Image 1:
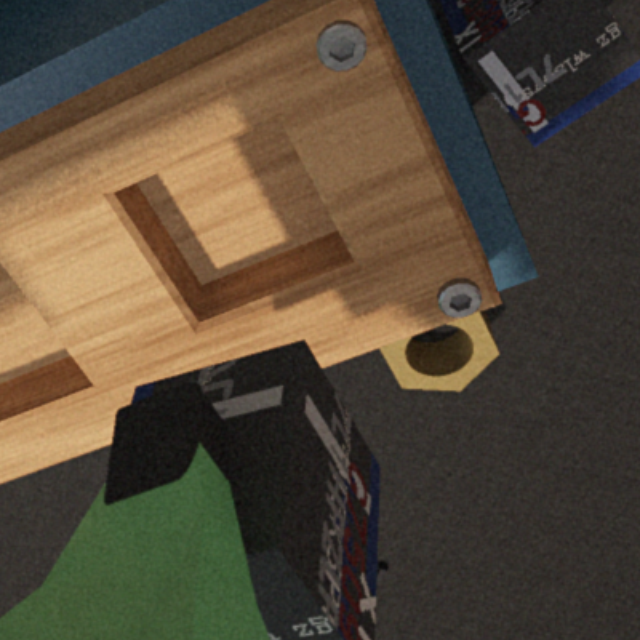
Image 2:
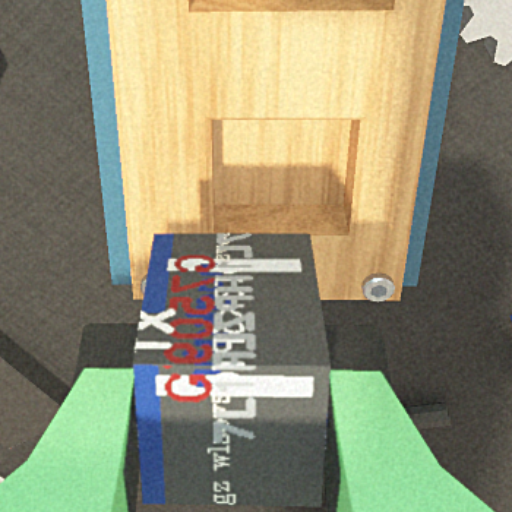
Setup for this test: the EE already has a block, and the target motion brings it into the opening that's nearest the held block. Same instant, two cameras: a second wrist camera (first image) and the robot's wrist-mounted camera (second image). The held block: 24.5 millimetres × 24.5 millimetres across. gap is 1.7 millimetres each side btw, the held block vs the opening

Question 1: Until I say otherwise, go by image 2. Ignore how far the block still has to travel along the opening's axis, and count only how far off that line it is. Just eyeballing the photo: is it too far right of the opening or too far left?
It's too far left.
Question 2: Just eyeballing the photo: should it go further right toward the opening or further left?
It should go further right.
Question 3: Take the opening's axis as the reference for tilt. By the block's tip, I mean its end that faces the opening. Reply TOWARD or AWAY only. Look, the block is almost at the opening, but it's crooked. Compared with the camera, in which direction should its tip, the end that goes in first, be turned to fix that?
TOWARD
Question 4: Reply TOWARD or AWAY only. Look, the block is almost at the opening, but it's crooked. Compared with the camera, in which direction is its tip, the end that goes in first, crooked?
AWAY
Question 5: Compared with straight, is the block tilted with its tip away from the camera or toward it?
It's tilted with its tip away from the camera.
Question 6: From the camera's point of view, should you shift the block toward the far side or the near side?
The far side
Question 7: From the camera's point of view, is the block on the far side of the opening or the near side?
The near side
